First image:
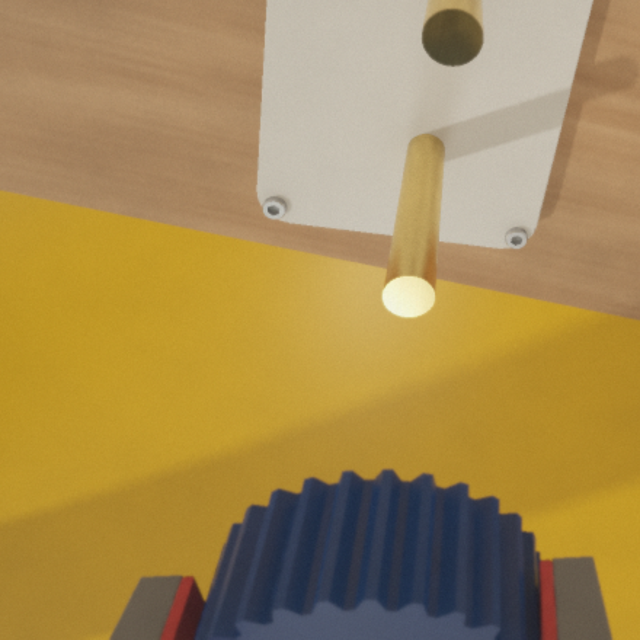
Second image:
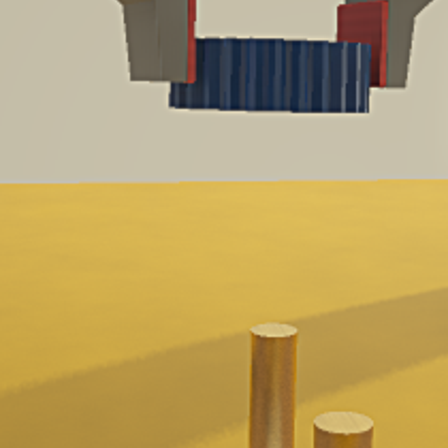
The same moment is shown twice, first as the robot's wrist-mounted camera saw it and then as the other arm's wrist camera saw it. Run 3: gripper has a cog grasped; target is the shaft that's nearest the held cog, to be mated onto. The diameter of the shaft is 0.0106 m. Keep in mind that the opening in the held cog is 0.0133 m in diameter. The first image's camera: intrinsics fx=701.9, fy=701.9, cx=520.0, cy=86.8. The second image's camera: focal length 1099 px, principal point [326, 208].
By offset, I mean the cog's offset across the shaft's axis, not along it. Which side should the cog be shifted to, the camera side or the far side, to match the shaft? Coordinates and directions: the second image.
The camera side, 4.6 mm.

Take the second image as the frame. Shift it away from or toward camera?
Toward

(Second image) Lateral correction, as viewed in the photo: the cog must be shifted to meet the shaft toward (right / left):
Right

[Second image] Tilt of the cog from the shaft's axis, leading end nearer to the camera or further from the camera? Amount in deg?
4.2° nearer

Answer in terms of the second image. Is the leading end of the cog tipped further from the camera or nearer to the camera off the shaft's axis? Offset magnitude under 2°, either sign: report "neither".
Nearer

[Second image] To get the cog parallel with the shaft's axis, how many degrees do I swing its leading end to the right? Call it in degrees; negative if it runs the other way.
-0.1

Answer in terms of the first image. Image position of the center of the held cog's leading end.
[384, 565]

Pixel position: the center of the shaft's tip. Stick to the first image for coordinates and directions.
[408, 296]

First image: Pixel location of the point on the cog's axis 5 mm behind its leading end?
[379, 605]

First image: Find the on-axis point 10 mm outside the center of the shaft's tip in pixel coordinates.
[404, 333]

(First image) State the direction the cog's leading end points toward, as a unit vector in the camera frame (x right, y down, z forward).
[-0.04, -0.48, 0.88]

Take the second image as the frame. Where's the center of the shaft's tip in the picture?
[274, 330]

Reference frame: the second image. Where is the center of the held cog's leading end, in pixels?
[269, 109]

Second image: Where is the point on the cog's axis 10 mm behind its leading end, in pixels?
[270, 64]

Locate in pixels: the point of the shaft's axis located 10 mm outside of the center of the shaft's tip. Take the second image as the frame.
[275, 287]

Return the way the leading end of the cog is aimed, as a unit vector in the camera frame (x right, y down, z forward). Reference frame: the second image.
[-0.03, 0.99, 0.11]

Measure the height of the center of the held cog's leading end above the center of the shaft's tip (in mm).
49.6

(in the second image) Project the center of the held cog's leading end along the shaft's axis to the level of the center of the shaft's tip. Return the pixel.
[264, 324]

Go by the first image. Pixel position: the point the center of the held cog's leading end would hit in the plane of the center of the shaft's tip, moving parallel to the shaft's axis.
[411, 316]

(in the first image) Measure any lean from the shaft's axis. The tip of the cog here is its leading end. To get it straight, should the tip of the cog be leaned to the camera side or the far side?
Lean it 4.1° to the far side.

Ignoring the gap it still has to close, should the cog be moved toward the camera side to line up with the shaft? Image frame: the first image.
Yes
